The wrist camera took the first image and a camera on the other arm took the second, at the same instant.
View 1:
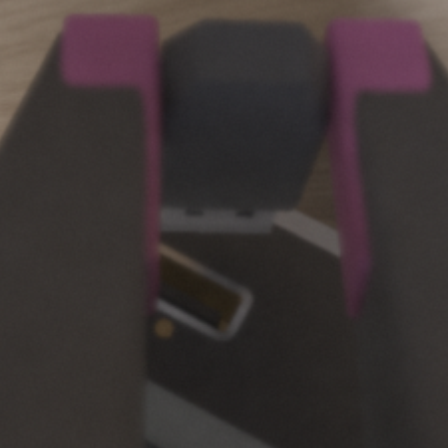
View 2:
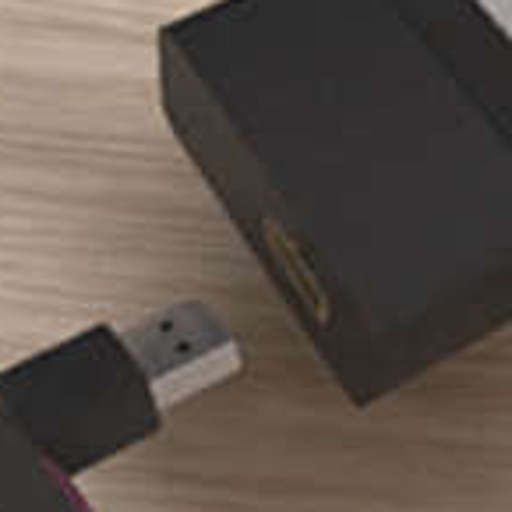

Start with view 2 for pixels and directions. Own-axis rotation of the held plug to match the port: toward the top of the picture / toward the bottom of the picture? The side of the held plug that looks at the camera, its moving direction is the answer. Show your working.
Across its leading end, its midline runs from [215, 316] to [222, 344]
Matched to the port, that would run from [219, 322] to [219, 338]
So it's rolled about 28° toward the top of the picture
=> Down
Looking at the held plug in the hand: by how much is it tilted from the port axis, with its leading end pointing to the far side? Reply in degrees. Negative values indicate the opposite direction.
0
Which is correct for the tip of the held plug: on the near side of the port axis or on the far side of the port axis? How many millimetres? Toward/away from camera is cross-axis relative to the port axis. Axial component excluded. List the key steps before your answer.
View 2: leading end at [219, 330], port at [296, 268]
View 1: leading end at [215, 213], port at [186, 290]
Let g be the gap along the axis, d the offset away from view 2's camera, and s the offset downward in view 2
s ≈ 2.3 mm
In view 2 it looks 12.3 mm out along the axis: 0.96 g + 0.28 d = 12.3
In view 1 it looks 1.9 mm across the axis (right is positive): 0.7 d - 0.72 s = 1.9
Solving: g = 11.3 mm, d = 5.1 mm
=> 5.1 mm to the far side
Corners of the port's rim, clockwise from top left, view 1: [149, 246], [245, 297], [224, 334], [127, 282]
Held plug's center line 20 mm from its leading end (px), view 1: [232, 136]
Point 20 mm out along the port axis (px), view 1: [195, 225]
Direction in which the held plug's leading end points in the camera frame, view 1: [-0.05, 0.40, 0.91]
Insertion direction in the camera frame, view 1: [-0.03, 0.42, 0.91]
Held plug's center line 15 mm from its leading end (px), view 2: [112, 384]
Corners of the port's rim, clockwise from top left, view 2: [271, 221], [323, 298], [321, 316], [270, 240]
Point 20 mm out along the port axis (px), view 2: [156, 342]
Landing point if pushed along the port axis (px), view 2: [294, 289]
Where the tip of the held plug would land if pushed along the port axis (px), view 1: [208, 249]
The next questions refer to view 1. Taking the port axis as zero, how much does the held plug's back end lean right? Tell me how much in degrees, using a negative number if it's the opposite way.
1
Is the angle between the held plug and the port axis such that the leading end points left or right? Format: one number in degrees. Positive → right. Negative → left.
-1
